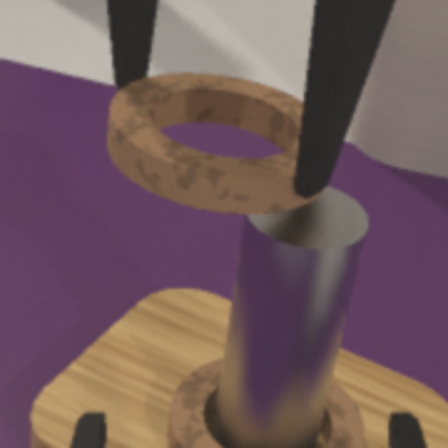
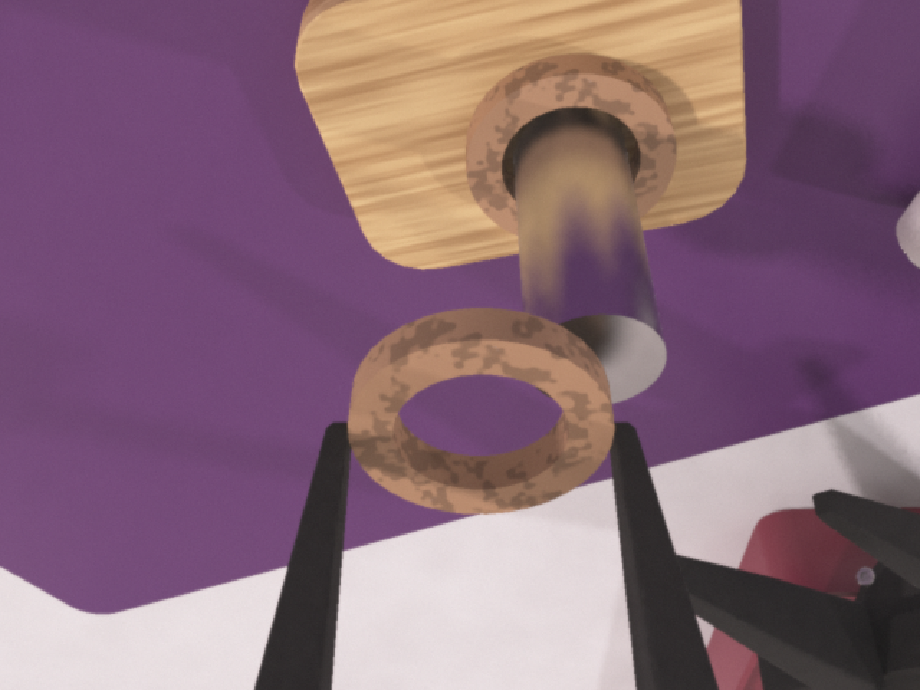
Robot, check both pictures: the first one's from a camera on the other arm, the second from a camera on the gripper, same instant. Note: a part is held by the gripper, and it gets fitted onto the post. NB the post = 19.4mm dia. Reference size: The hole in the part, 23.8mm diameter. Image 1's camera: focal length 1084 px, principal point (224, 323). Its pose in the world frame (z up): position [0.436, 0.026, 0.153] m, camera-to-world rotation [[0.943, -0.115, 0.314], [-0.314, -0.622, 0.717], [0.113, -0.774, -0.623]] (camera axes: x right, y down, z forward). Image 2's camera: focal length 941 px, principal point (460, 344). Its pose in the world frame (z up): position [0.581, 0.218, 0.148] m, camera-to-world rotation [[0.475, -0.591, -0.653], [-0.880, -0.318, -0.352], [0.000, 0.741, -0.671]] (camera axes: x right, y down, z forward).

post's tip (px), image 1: (307, 213)
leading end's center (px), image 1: (218, 156)
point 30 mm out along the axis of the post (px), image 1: (341, 33)
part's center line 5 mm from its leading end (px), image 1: (223, 128)
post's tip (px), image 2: (595, 362)
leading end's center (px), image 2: (480, 401)
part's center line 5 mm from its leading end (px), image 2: (480, 429)
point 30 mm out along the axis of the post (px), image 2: (620, 554)
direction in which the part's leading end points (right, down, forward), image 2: [0.00, -0.70, 0.72]
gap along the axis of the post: 3.8 mm
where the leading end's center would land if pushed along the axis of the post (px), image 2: (479, 380)
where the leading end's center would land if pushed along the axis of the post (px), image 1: (216, 177)

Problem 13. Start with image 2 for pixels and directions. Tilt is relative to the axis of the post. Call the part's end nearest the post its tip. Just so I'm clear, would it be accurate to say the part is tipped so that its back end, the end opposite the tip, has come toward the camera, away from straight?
Yes

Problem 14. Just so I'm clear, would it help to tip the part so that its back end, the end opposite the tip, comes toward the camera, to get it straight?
No

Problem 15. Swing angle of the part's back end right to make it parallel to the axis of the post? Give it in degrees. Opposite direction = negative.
0

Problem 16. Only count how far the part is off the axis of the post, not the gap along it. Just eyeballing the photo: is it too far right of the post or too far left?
It's too far left.

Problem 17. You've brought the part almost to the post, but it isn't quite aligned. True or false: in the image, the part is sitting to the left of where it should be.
True

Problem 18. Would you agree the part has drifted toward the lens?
No

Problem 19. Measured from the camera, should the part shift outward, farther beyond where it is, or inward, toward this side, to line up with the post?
Inward
